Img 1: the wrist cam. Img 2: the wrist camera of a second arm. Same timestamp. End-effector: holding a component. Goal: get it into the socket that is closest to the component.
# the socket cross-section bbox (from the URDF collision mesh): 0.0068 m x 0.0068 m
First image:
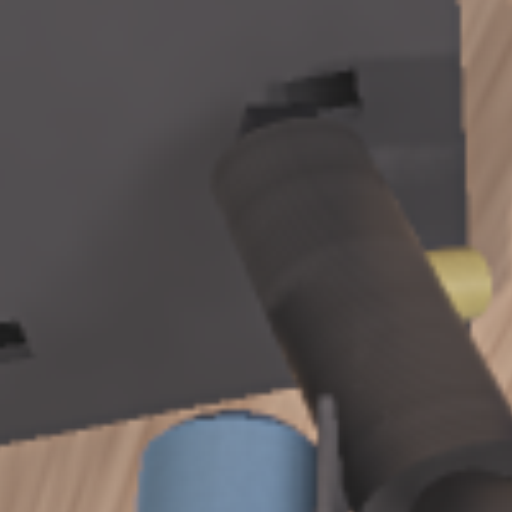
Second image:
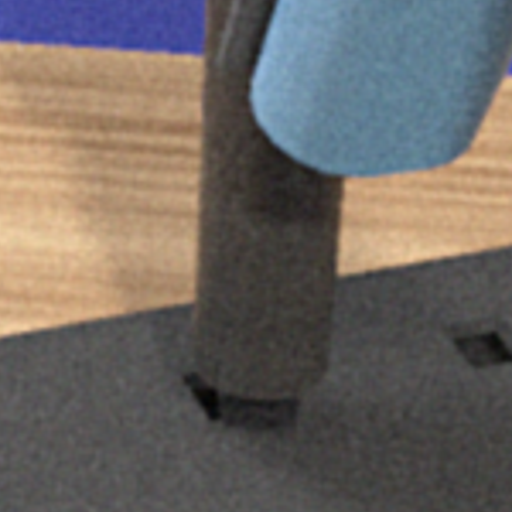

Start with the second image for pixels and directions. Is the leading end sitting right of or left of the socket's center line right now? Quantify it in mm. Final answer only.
3 mm right
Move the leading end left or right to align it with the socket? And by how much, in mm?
3 mm left
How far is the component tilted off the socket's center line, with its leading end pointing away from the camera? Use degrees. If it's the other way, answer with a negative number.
-9.6
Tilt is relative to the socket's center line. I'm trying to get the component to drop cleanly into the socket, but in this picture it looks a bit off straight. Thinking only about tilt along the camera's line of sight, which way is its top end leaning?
Away from the camera
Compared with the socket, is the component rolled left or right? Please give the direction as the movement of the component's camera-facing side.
Left
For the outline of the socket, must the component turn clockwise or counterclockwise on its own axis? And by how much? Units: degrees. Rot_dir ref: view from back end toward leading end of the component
21.2° counterclockwise
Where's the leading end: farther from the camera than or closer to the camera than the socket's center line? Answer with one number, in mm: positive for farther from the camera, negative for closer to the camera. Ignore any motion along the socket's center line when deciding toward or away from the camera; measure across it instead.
-5
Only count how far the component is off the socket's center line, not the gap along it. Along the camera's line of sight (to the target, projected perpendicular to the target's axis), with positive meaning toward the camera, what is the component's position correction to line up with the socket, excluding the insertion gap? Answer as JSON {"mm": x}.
{"mm": -5}
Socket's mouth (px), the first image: (323, 101)
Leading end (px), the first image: (270, 130)
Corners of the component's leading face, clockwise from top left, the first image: (244, 104), (310, 101), (294, 154), (229, 158)
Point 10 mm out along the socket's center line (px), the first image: (340, 181)
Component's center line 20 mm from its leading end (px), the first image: (349, 289)
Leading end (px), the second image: (256, 408)
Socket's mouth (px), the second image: (228, 391)
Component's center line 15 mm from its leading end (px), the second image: (266, 253)
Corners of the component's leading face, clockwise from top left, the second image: (218, 390), (290, 389), (296, 427), (222, 427)
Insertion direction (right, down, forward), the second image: [-0.04, 0.66, 0.75]
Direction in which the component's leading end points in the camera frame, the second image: [0.04, 0.79, 0.61]
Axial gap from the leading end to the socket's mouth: 2 mm
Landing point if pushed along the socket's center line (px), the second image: (252, 429)
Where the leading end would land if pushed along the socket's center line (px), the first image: (266, 111)
